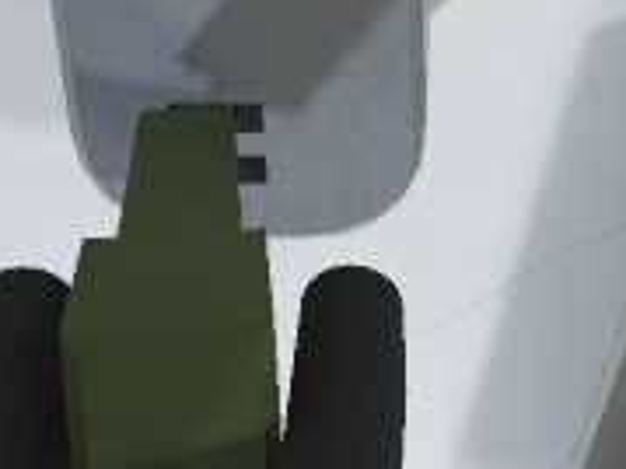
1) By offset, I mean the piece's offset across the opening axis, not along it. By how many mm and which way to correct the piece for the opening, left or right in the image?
2.2 mm right
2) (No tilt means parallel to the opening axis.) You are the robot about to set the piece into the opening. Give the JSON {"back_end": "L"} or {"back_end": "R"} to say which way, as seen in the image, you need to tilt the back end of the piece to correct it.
{"back_end": "L"}
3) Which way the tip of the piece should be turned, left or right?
It should be turned to the right.
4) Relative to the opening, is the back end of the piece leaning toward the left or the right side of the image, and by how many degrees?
Toward the right side, 2 degrees
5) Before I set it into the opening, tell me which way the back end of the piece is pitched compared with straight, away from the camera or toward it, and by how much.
Toward the camera by 20°
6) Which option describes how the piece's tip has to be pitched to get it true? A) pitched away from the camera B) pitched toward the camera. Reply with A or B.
B
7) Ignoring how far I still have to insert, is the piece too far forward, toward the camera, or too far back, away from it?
It's too far forward.
